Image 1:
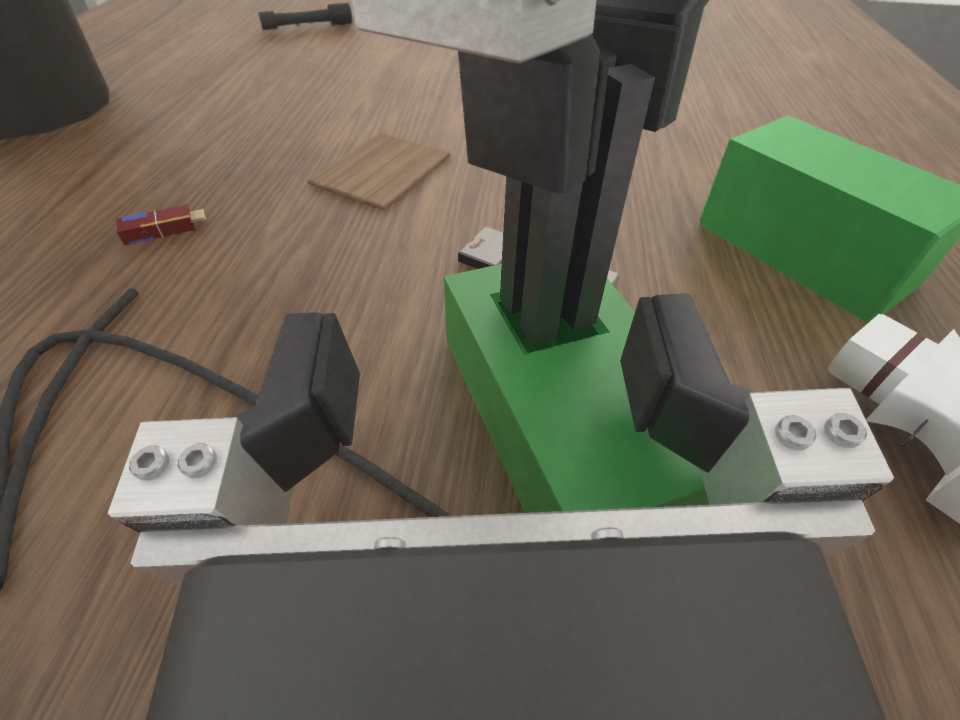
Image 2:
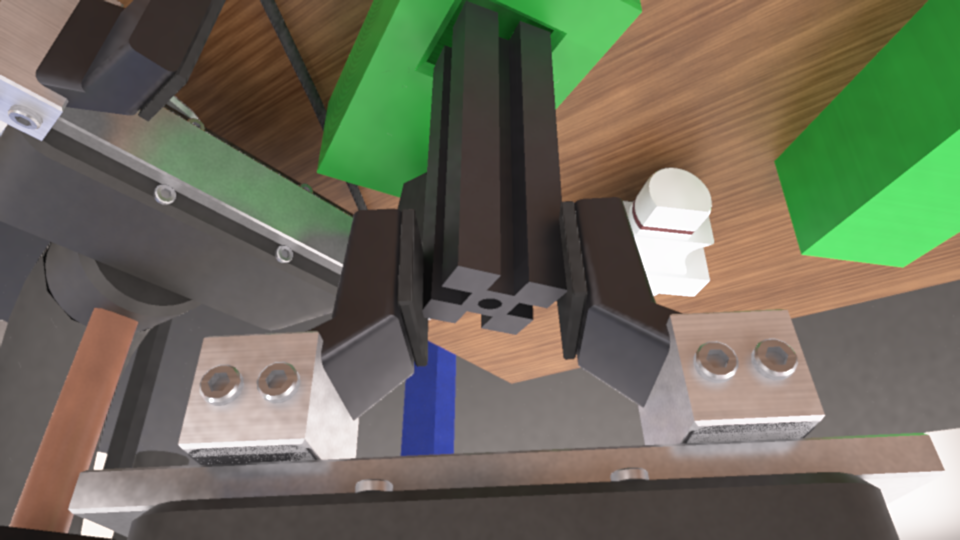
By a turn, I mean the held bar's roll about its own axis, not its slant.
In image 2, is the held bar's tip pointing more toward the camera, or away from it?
Away
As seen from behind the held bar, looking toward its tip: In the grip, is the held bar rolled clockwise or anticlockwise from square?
Clockwise
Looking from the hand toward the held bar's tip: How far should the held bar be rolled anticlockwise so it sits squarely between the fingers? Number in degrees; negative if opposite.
25.7
